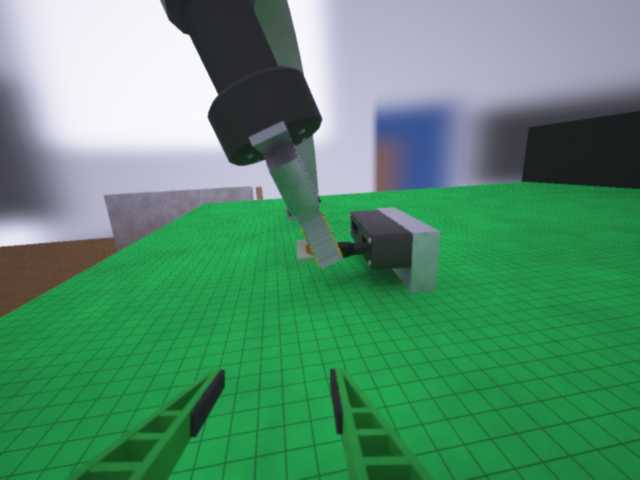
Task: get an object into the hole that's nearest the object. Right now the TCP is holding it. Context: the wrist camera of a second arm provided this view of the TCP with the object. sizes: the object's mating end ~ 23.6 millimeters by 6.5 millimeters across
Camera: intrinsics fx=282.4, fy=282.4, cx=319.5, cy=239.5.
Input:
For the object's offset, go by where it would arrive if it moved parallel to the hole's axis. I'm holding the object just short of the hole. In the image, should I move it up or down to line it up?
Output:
up
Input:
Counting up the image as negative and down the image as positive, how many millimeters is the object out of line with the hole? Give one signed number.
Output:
+6 mm
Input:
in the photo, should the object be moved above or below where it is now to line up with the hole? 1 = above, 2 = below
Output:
1
